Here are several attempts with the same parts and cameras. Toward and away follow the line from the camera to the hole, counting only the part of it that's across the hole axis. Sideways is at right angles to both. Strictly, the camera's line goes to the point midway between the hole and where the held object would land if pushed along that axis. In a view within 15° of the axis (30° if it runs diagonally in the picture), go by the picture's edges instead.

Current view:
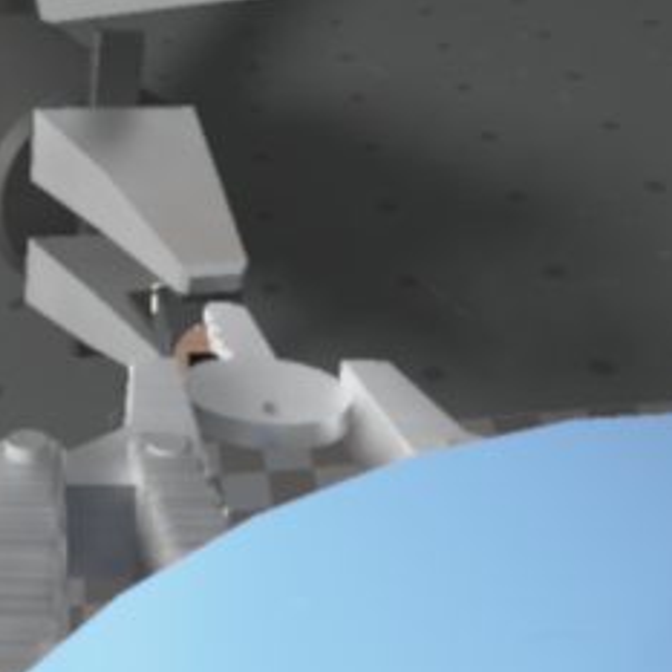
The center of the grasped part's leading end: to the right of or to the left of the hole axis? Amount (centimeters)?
Right, 0.46 cm

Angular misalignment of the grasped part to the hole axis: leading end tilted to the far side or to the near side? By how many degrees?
0°

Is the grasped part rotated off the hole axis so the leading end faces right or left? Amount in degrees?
0°
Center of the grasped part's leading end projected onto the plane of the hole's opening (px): (217, 309)

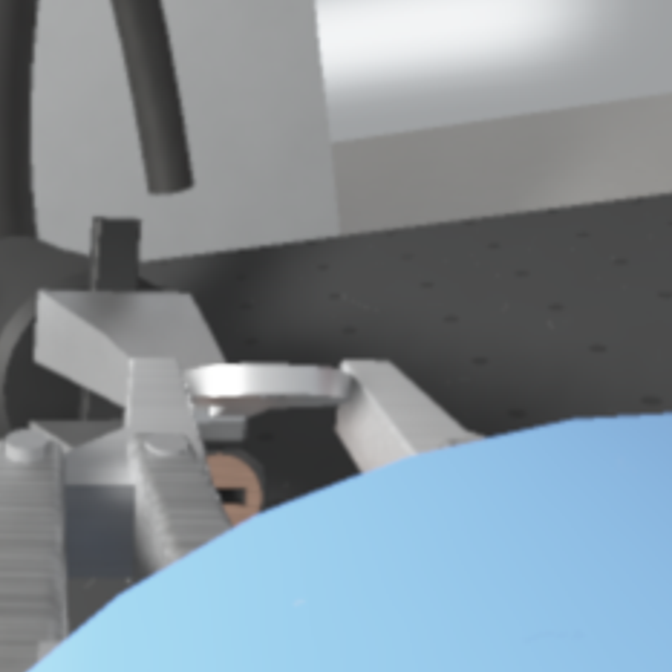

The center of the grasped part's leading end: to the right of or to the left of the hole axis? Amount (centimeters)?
Right, 0.06 cm

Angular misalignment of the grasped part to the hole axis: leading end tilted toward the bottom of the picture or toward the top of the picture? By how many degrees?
Down, 10°

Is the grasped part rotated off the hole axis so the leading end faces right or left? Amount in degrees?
Right, 1°
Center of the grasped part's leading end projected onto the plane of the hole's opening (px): (222, 408)

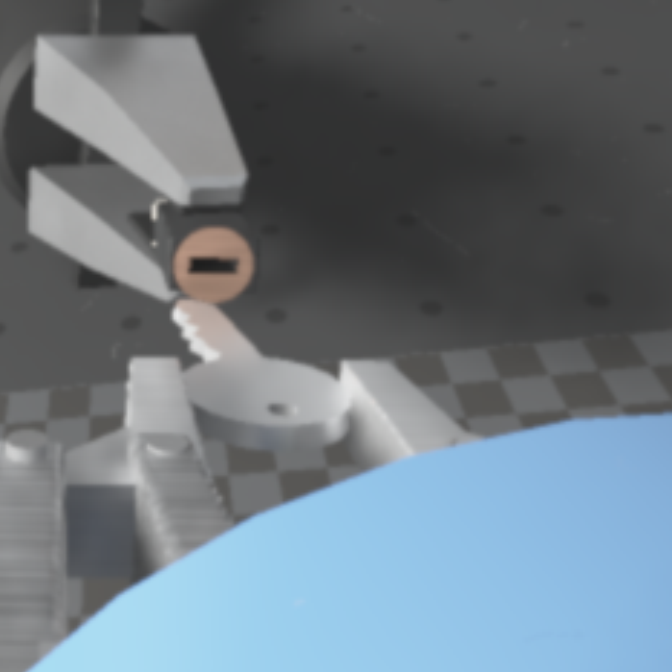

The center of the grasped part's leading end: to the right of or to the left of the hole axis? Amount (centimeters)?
Left, 0.78 cm

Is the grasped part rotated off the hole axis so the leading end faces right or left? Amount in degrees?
Left, 8°
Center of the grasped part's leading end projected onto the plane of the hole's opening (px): (180, 294)

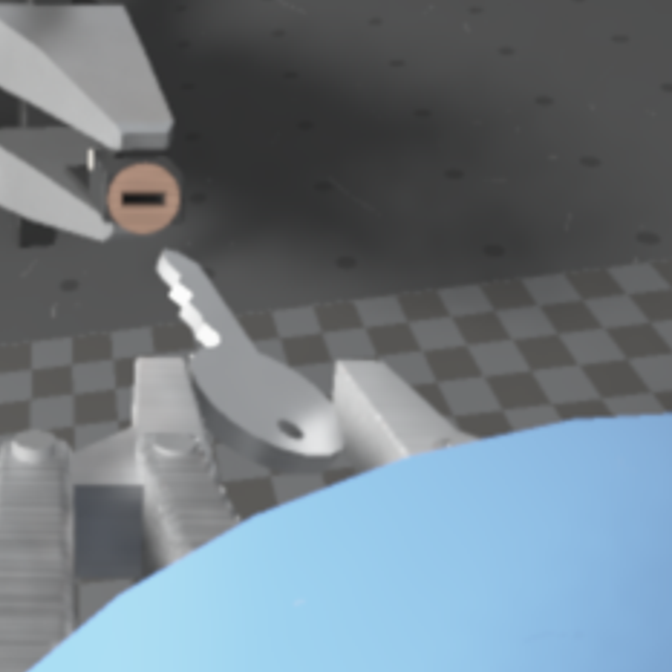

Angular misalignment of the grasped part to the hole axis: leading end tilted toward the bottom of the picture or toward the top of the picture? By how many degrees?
Up, 16°

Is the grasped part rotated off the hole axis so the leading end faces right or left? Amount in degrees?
Left, 10°
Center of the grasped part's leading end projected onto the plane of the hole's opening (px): (143, 219)

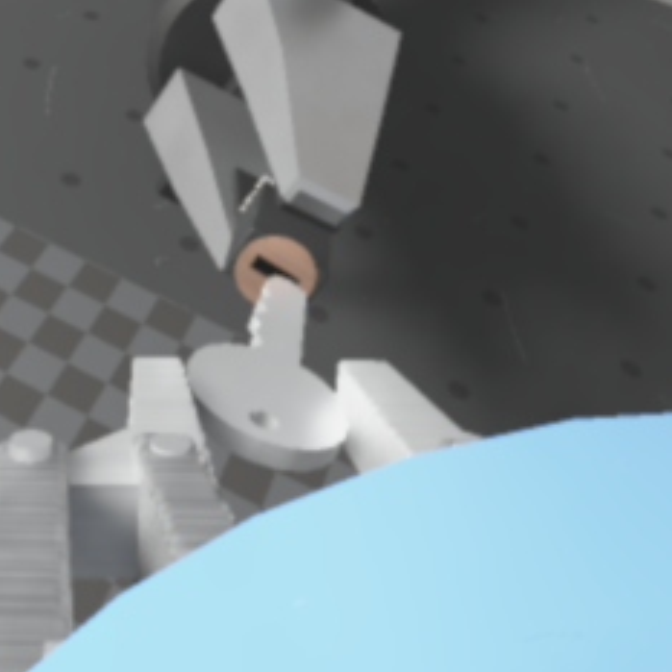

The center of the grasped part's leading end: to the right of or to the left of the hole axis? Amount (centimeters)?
Right, 0.12 cm

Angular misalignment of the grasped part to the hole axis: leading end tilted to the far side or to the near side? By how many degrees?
0°

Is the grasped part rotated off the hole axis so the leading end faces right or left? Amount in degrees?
0°
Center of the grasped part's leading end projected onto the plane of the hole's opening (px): (282, 268)

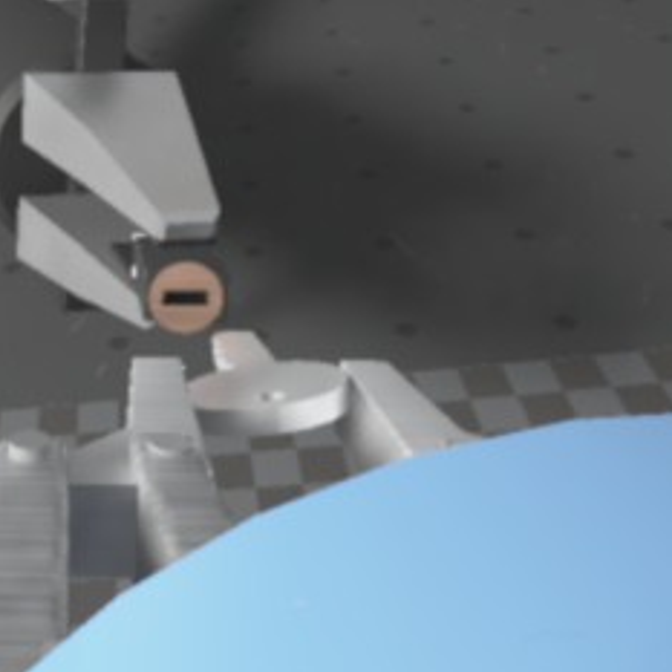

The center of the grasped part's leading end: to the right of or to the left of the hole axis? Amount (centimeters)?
Right, 0.41 cm

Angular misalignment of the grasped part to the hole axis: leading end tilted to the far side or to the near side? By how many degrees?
Far side, 9°
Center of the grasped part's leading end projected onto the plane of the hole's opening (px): (212, 308)
